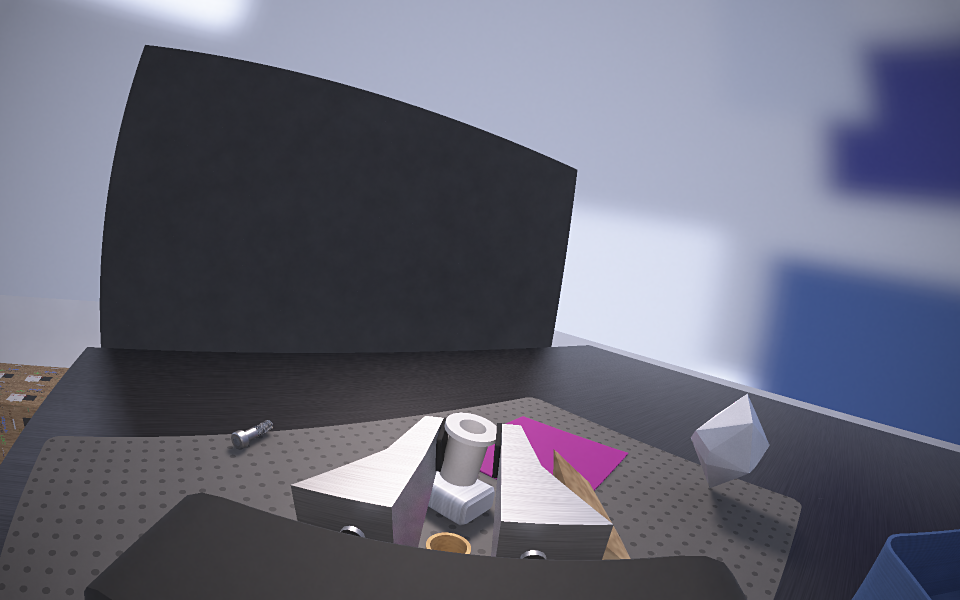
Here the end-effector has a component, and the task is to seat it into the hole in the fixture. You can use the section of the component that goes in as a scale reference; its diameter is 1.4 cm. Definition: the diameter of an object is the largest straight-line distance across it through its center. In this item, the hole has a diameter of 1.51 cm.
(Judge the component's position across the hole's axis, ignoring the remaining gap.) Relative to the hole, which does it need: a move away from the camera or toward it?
away

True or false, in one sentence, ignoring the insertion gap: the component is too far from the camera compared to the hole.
False, it is not too far from the camera.

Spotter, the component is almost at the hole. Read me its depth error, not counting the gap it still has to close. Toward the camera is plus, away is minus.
+1.1 mm

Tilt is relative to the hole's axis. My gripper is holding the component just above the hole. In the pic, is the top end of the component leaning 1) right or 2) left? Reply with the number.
1

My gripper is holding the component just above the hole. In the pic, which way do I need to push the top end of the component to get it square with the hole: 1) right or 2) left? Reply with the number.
2

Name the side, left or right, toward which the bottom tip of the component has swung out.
left

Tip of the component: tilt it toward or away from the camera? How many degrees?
Toward, 5°
